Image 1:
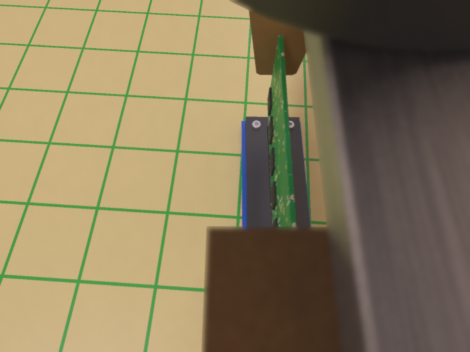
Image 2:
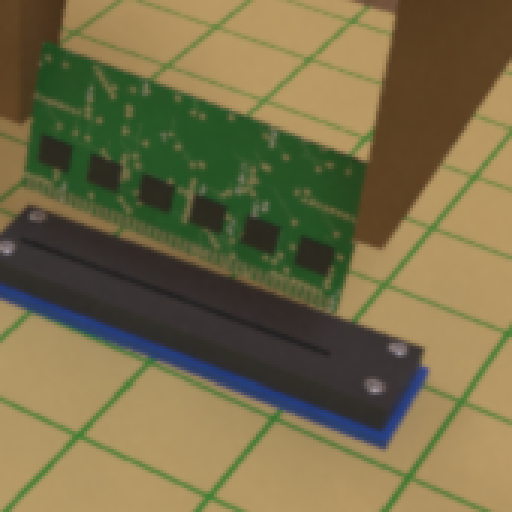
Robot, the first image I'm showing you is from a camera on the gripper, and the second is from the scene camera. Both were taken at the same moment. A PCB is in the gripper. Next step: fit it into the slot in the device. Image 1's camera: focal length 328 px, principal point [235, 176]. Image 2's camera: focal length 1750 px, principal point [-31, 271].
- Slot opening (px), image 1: [273, 204]
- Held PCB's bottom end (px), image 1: [272, 191]
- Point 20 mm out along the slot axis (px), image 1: [278, 187]
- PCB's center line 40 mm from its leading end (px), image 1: [286, 147]
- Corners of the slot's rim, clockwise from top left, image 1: [267, 128], [271, 128], [280, 301], [275, 301]
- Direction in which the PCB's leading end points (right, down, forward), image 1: [-0.01, 0.38, 0.92]
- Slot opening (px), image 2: [170, 294]
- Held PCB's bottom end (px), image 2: [174, 247]
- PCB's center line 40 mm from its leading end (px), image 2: [203, 111]
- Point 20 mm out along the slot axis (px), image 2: [180, 230]
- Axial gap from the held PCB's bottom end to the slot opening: 16.1 mm
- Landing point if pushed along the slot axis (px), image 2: [166, 298]
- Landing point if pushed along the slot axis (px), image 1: [268, 204]

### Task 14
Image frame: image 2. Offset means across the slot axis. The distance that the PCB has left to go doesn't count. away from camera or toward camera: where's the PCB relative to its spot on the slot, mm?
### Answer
toward camera, 2.0 mm

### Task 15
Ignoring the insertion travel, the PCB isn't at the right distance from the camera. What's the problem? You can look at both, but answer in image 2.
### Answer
It's too close to the camera.

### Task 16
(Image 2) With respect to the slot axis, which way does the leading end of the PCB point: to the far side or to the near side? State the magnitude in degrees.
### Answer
Far side, 1.1°

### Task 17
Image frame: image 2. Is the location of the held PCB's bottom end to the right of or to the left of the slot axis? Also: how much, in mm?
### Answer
Left, 0.8 mm

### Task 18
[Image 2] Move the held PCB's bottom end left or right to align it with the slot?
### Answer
Right

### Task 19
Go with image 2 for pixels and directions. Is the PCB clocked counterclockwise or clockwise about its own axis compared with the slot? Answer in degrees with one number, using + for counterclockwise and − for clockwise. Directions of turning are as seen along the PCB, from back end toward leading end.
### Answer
0.0

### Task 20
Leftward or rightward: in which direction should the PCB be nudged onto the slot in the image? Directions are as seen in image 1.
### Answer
Rightward

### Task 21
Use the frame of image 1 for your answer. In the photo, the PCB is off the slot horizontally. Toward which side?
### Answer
The left side
